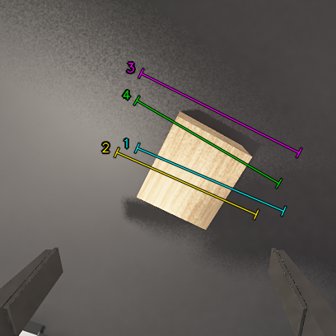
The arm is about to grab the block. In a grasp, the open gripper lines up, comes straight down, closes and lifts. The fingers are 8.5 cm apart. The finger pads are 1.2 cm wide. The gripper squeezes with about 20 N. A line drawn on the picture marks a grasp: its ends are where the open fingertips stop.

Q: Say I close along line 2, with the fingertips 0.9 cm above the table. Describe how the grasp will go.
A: It's held firmly, and lifts cleanly.
